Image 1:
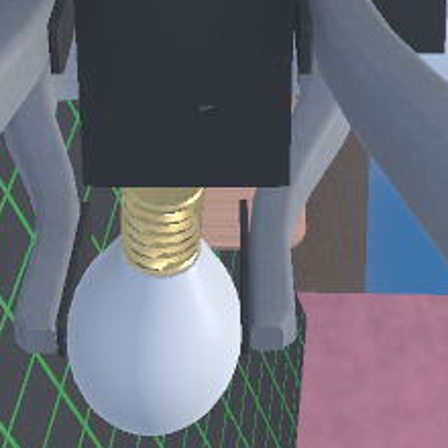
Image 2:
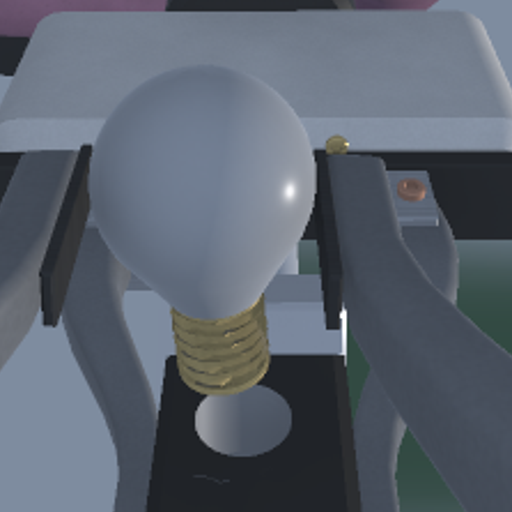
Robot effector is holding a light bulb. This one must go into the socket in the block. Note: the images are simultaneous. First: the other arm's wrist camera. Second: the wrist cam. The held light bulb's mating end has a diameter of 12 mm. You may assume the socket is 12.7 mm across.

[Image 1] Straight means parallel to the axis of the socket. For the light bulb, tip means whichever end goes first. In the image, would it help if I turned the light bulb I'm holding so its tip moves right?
No
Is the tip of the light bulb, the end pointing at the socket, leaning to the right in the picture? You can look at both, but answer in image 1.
Yes
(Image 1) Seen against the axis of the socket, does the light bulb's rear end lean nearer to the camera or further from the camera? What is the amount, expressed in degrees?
further, 0.8 deg
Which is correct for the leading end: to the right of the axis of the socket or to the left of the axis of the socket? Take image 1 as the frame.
left
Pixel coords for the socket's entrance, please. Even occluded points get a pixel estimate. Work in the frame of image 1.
(180, 125)
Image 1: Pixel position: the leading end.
(164, 177)
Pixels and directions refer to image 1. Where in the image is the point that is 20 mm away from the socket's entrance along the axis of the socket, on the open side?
(182, 241)
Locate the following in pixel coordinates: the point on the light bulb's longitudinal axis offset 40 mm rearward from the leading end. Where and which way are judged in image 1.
(150, 389)
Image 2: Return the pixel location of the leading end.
(224, 364)
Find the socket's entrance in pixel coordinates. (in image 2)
(243, 418)
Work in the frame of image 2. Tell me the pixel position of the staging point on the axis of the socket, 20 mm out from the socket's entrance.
(241, 291)
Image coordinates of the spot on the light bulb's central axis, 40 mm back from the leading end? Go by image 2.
(192, 82)
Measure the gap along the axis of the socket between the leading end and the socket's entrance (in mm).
8.6 mm
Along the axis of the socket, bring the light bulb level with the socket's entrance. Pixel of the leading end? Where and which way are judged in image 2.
(225, 417)
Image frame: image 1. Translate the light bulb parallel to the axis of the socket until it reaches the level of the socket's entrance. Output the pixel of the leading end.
(163, 126)
